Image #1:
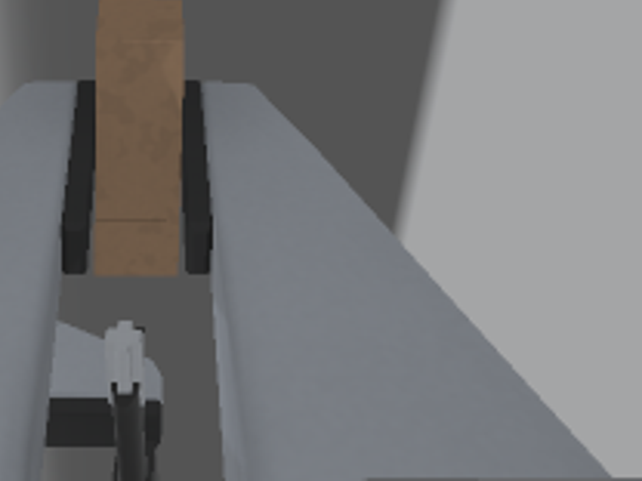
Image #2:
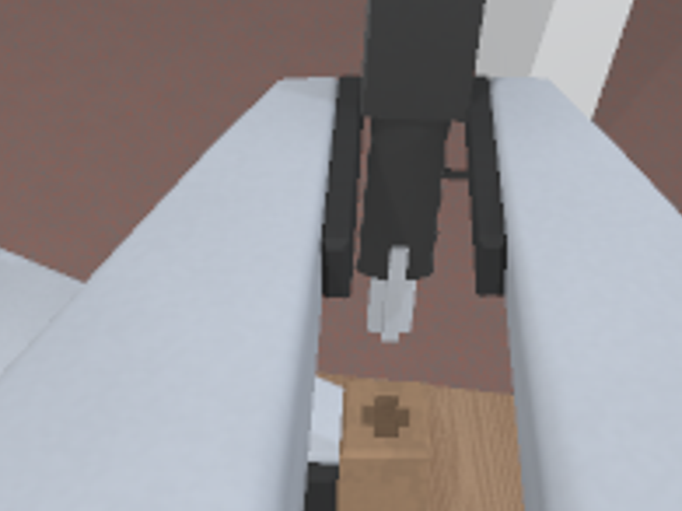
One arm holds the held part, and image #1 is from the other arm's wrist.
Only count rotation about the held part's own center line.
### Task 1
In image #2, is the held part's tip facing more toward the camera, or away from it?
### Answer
away
